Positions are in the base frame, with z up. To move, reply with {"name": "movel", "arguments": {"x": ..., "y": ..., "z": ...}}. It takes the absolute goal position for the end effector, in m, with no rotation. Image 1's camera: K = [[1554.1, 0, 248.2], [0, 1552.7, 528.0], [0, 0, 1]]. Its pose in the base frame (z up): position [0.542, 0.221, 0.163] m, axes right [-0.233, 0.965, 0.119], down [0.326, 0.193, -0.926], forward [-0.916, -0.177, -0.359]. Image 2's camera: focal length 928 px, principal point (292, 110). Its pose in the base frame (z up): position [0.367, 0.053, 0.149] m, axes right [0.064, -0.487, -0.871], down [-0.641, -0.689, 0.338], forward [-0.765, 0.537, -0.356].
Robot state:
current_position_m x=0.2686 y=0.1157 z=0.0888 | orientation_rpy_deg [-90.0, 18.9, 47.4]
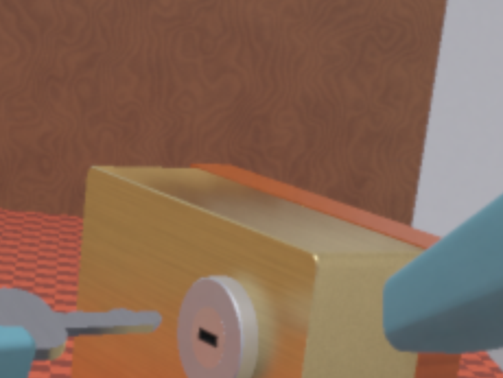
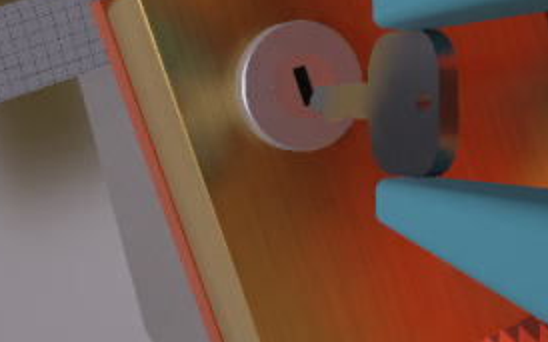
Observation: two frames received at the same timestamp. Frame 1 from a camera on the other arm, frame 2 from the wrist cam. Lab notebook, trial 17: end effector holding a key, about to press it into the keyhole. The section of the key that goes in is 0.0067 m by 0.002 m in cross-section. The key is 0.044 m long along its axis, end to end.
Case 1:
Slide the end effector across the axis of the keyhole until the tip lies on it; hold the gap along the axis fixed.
{"name": "movel", "arguments": {"x": 0.2705, "y": 0.1178, "z": 0.0851}}
